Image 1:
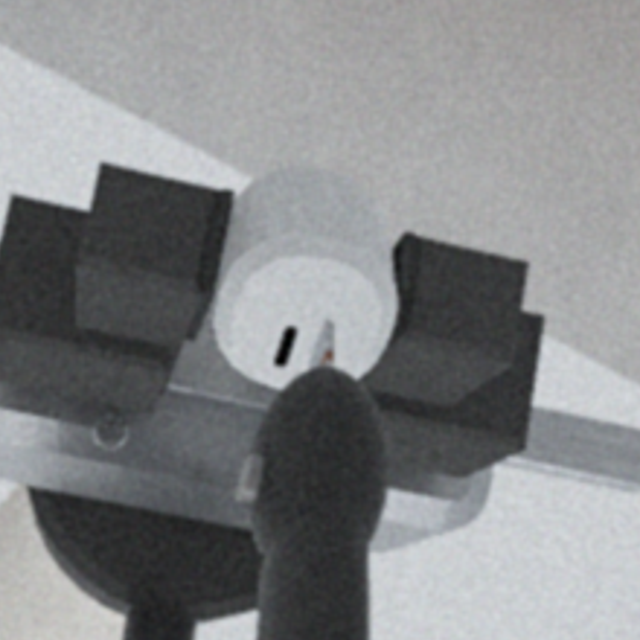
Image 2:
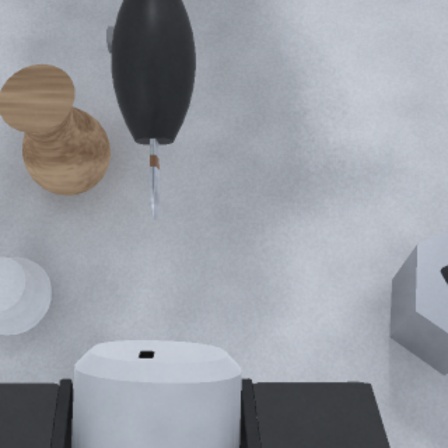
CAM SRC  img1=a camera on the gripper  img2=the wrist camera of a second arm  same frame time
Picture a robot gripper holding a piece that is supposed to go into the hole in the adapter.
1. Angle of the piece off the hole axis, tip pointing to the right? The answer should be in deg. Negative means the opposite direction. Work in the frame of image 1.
2
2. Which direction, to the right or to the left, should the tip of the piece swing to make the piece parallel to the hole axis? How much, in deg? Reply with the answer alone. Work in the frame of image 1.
left, 2°
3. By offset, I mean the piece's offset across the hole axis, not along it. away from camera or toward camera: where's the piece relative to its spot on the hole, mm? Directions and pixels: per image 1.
toward camera, 12 mm
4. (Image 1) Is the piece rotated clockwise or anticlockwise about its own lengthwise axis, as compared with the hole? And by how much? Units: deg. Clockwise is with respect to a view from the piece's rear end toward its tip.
clockwise, 4°
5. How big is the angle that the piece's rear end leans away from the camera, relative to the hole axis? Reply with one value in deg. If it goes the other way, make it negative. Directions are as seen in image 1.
-1
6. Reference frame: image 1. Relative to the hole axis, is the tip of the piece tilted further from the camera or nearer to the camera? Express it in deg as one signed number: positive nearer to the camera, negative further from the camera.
-1
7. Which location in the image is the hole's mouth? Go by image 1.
[285, 347]
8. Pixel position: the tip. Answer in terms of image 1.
[322, 330]
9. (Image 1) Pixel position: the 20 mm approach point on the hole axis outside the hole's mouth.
[286, 469]
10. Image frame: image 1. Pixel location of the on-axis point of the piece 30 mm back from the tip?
[314, 556]
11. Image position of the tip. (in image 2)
[155, 219]
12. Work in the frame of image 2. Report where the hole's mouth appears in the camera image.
[146, 354]
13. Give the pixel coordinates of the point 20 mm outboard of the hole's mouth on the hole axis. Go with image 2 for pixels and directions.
[153, 168]
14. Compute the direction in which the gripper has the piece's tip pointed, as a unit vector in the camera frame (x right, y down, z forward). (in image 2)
[0.01, 1.00, -0.06]
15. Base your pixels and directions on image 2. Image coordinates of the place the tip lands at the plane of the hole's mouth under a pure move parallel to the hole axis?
[151, 338]
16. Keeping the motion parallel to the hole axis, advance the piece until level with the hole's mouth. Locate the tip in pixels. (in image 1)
[319, 245]
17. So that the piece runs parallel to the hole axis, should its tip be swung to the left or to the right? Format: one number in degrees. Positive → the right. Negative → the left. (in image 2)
-3
